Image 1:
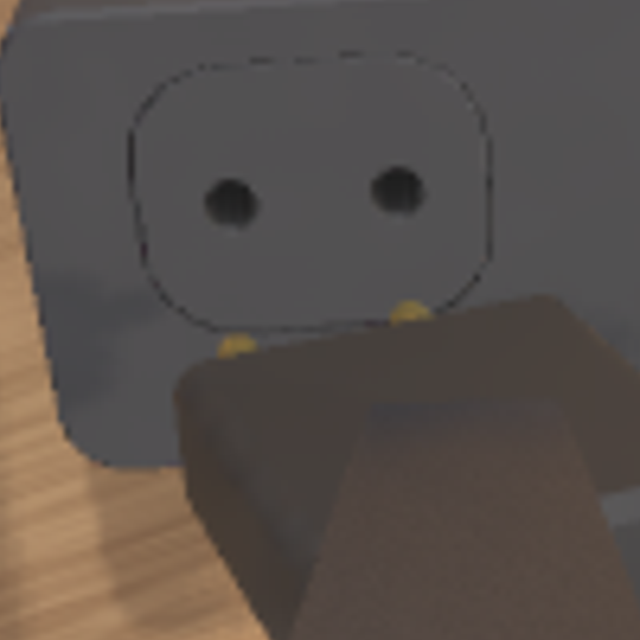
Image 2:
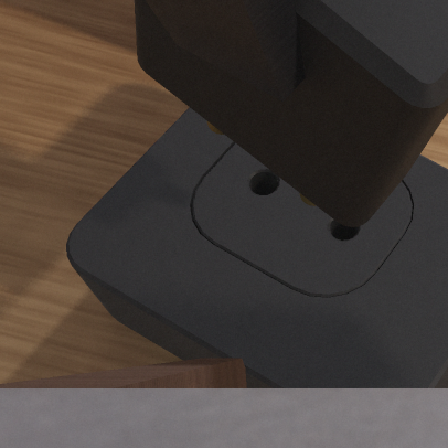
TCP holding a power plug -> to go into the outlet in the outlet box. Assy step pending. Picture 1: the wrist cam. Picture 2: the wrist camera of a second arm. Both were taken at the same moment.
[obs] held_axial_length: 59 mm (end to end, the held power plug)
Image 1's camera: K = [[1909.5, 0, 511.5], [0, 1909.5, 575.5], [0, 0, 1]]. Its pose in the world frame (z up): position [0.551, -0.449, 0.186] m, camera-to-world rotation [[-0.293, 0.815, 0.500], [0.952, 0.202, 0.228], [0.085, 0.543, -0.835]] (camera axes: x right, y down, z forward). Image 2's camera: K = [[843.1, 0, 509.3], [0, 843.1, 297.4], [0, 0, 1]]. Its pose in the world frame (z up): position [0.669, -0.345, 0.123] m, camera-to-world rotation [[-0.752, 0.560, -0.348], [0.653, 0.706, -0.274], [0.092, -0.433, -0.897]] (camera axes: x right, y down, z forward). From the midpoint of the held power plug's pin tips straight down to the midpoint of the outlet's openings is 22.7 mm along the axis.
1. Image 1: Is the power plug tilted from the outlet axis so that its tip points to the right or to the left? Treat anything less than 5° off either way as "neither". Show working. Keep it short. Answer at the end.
Tip at [322, 334]
10 mm back along its center line: [354, 372]
If it were straight, that would be at [322, 378]
The difference has a component of 31.5 px to the right
At about 9.87 px/mm, that's 31.5 / 9.87 = 3.2 mm
Its tail end leans asin(3.2 / 10) = 19° that way, so its tip points to the left
So: Left
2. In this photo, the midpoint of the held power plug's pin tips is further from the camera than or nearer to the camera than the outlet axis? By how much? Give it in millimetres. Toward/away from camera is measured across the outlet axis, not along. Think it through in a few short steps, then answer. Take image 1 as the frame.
Image 1: tip at [322, 334], outlet at [313, 199]
Image 2: tip at [266, 159], outlet at [303, 204]
Let g be the gap along the axis, d the offset away from image 1's camera, and s the offset to the right in image 1
s ≈ 1.0 mm
In image 1 it looks 14.0 mm out along the axis: 0.37 g + 0.93 d - 0.01 s = 14.0
In image 2 it looks 8.6 mm out along the axis: 0.54 g - 0.51 d - 0.67 s = 8.6
Solving: g = 22.8 mm, d = 6.0 mm
So: 6.0 mm further
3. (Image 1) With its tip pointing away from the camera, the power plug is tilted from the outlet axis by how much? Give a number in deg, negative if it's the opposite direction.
+2
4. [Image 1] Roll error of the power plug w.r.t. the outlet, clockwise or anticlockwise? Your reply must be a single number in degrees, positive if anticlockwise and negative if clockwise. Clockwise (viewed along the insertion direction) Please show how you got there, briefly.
Across its tip, its midline runs from [216, 355] to [424, 314]
Matched to the outlet, that would run from [217, 358] to [424, 312]
So it's rolled about 2° clockwise
So: -2
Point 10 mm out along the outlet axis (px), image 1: [313, 234]
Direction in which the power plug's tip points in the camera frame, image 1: [-0.40, -0.48, 0.78]
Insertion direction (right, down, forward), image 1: [-0.08, -0.54, 0.84]
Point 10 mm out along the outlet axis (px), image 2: [296, 175]
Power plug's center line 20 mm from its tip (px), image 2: [281, 105]
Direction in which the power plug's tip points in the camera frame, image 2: [-0.37, 0.26, 0.89]
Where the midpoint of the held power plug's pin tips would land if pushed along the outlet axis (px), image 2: [286, 227]
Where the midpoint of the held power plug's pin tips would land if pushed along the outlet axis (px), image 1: [322, 249]
